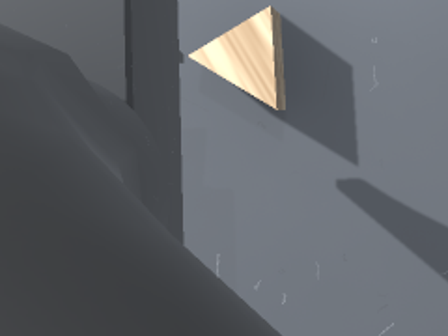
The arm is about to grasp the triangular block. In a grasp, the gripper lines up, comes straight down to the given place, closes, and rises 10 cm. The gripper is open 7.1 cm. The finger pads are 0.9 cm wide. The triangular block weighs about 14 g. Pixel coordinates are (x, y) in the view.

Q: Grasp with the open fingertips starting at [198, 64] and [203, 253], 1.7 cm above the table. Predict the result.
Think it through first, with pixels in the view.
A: Way in: a finger hits the triangular block at [188, 56].
Answer: A finger hits the triangular block on the way in.
